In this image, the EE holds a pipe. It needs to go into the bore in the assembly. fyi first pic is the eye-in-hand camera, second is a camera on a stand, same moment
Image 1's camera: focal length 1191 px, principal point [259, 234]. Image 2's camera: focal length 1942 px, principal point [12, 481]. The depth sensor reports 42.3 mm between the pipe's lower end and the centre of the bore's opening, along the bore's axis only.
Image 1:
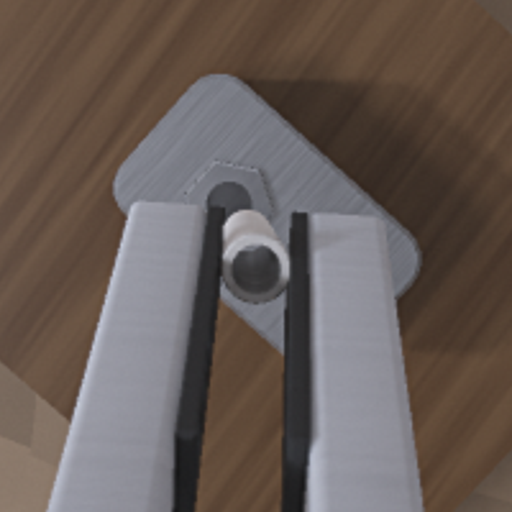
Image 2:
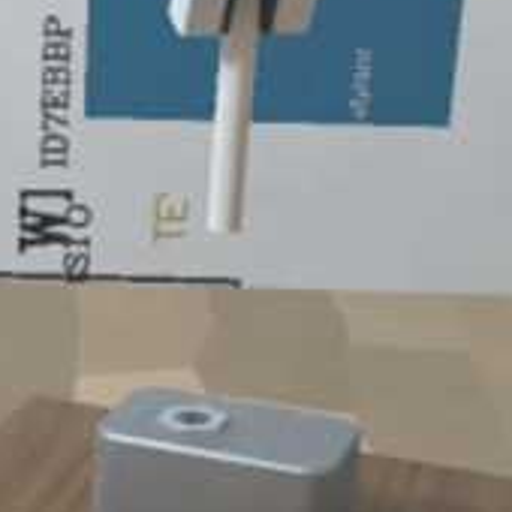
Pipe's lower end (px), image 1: [247, 234]
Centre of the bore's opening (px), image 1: [229, 204]
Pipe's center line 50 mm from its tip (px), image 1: [255, 265]
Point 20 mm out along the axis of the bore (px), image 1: [225, 212]
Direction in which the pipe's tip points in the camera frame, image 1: [-0.03, -0.06, 1.00]
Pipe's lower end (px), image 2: [224, 228]
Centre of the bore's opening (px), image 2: [193, 417]
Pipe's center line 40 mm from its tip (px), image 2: [239, 32]
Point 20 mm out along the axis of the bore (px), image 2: [198, 330]
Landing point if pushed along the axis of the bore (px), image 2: [212, 418]
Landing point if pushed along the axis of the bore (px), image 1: [250, 212]
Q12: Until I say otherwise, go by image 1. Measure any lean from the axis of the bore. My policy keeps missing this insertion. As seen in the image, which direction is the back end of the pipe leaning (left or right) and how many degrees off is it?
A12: Right, 2 degrees
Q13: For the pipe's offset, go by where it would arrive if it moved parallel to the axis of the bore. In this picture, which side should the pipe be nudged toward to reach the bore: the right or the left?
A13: It should be nudged toward the left.
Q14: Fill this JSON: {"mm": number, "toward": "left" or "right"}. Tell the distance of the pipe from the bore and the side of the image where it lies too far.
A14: {"mm": 3.8, "toward": "right"}
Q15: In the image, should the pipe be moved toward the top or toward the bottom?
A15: Top
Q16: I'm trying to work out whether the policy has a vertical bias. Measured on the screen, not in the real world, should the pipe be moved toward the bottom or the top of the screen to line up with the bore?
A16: Top
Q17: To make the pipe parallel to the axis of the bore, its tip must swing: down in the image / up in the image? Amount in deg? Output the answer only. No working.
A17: Up, 2 degrees
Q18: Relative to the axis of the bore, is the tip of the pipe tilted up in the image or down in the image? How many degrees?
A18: Down, 2 degrees
